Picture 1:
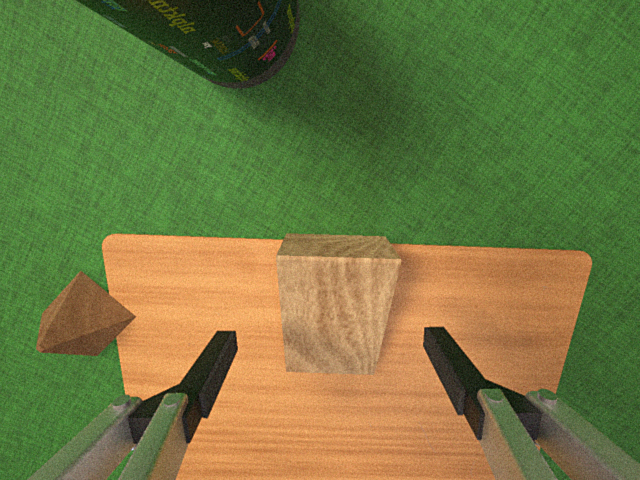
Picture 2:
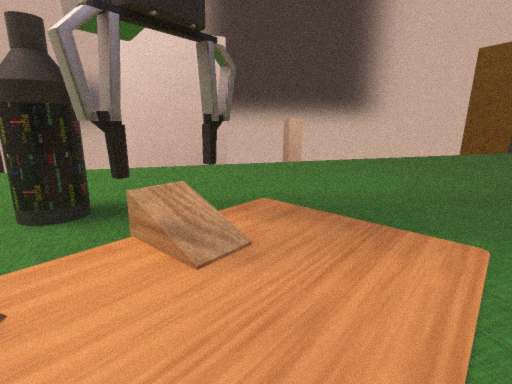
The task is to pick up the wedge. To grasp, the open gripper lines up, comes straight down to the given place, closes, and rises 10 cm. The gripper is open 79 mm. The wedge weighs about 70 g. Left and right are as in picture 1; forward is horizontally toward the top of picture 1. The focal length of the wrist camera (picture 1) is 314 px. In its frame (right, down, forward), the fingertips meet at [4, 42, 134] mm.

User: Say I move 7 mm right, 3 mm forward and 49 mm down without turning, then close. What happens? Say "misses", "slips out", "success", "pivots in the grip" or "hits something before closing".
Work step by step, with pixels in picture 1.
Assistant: Open fingertips: [272, 285] and [410, 282]
Their height above the table: 10 mm
Way in: clear.
The fingers overlap it by 23 mm from their tips.
Width at the pads: 57 mm
Once gripped, the pads press on it head-on.
Weight: about 70 g
Center of mass: [334, 297], 6 mm horizontally from the middle of where it's gripped
The pads can hold that.
Answer: success

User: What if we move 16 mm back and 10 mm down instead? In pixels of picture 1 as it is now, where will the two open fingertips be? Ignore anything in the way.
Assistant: [245, 356] and [413, 353]
